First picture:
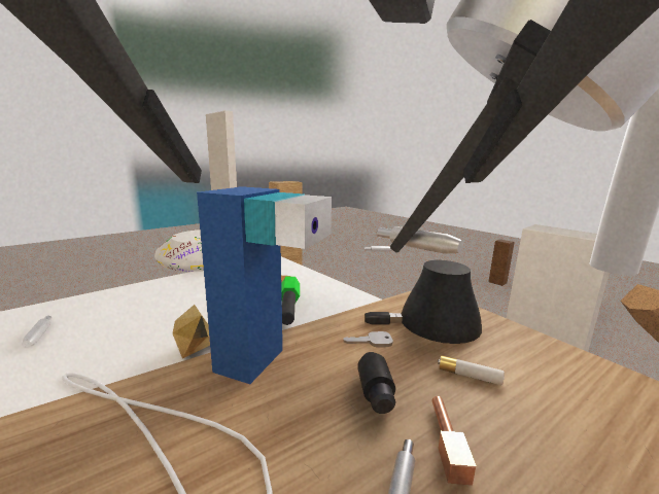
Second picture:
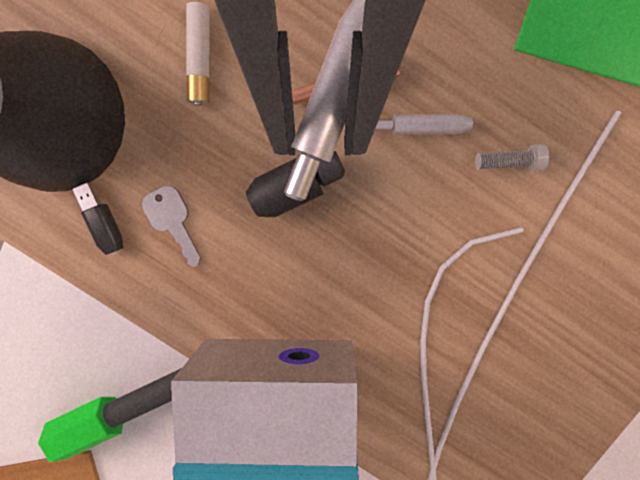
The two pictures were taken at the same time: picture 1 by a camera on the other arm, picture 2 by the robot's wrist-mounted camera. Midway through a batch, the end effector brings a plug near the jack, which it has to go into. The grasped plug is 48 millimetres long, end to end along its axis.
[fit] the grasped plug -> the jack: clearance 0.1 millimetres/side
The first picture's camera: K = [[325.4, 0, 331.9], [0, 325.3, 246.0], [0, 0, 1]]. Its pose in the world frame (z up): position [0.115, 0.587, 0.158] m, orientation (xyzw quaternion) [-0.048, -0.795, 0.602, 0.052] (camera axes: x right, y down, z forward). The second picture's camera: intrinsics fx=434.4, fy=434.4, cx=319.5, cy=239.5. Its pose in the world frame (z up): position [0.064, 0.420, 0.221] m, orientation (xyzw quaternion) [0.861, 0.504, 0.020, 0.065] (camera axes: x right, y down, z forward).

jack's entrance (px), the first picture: [314, 225]
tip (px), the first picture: [378, 231]
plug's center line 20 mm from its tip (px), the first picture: [409, 237]
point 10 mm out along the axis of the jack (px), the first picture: [329, 227]
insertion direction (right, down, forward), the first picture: [-0.93, -0.12, 0.35]
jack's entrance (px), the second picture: [299, 355]
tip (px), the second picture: [293, 197]
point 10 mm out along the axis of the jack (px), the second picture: [298, 317]
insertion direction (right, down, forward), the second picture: [0.00, 0.99, 0.13]
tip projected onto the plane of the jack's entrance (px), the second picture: [294, 355]
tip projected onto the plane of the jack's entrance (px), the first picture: [315, 225]
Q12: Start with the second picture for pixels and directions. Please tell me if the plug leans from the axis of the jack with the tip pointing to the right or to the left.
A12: left
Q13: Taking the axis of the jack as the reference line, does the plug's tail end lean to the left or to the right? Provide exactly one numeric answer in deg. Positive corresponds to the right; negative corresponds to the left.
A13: 22
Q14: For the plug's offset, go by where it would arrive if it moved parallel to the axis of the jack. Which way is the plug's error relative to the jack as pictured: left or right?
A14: Left
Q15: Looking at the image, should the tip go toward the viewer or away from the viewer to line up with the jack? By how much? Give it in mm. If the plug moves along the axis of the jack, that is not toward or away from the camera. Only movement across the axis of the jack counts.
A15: toward, 0.1 mm
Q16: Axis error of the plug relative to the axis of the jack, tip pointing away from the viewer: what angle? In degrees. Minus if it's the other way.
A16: 4
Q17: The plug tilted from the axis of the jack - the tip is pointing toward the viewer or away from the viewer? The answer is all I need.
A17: away
